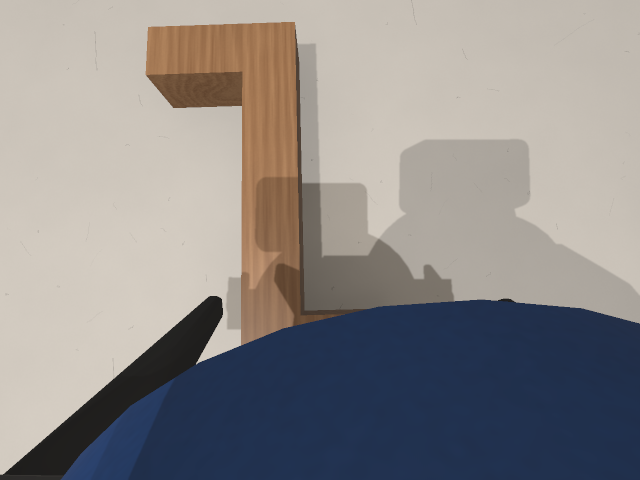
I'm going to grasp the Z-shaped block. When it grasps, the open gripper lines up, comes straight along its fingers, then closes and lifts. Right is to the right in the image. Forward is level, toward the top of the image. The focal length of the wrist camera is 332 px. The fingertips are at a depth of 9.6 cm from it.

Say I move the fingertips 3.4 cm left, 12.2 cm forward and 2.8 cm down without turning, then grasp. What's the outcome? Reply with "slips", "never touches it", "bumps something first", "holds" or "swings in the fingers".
never touches it
